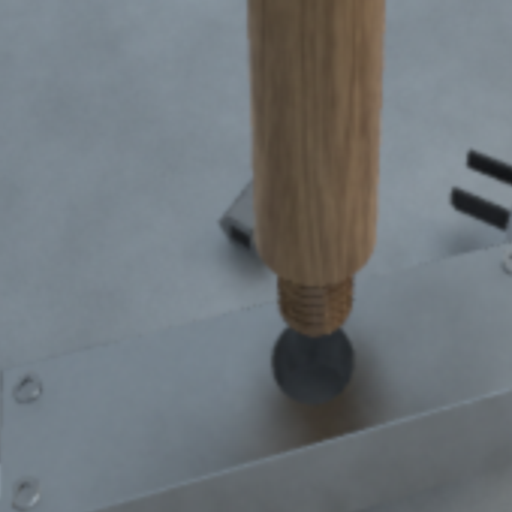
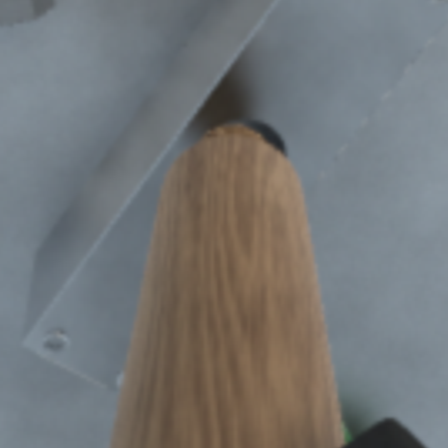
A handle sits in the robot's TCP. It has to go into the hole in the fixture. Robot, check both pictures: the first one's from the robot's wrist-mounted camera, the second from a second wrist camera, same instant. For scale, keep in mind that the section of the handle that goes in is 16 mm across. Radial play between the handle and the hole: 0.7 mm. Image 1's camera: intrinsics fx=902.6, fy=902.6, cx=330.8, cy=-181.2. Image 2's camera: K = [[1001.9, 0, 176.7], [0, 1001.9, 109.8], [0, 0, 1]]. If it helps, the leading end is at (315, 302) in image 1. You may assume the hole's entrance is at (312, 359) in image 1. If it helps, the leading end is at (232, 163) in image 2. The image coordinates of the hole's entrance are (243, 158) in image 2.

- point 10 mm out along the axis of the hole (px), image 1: (312, 334)
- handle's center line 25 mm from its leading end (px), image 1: (315, 214)
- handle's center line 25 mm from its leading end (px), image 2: (231, 214)
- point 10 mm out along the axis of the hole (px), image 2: (249, 182)
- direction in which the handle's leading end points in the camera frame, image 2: [0.06, -0.28, 0.96]
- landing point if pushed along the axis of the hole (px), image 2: (226, 137)
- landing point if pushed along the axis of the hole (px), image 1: (316, 330)

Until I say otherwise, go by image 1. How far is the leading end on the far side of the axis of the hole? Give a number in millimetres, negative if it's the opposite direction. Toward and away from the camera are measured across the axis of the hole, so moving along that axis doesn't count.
5.8

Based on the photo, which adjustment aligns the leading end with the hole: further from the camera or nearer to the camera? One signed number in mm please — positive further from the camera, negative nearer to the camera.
-5.8

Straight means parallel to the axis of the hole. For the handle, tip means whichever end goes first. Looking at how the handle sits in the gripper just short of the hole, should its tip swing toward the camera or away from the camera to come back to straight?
Its tip should swing 9.4° away from the camera.

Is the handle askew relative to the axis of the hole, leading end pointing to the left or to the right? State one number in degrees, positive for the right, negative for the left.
-0.9

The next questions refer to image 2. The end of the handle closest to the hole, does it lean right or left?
It leans right.
